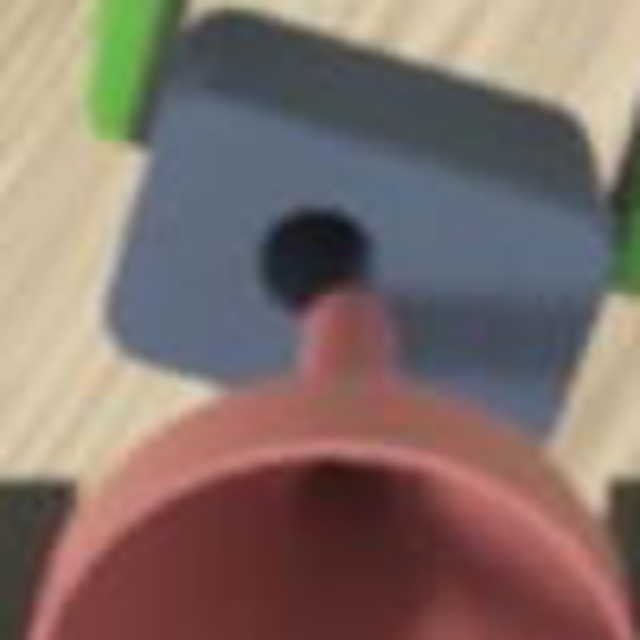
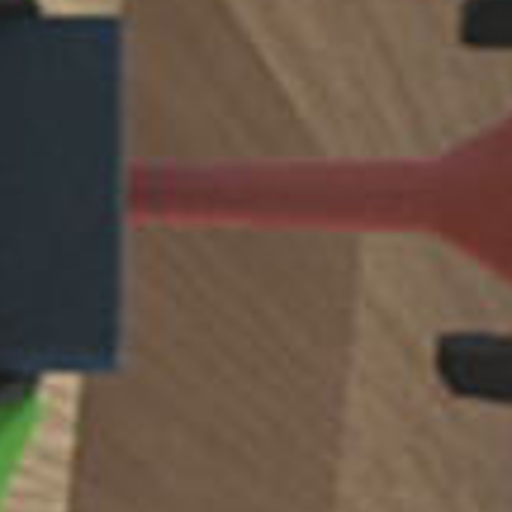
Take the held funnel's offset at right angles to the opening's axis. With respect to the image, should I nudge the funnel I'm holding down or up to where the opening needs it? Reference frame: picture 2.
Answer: down

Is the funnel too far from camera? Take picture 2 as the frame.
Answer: Yes

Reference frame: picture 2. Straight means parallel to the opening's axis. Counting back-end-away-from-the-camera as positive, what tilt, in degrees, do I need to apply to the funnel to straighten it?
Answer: 2 degrees

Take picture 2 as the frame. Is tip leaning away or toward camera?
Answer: away
